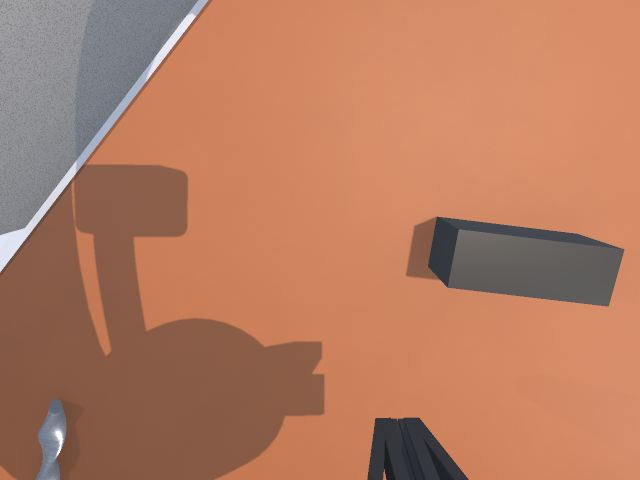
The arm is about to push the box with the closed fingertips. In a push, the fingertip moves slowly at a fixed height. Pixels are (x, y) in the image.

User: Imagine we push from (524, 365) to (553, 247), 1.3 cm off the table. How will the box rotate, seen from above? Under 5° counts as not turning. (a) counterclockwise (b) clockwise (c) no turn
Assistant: a
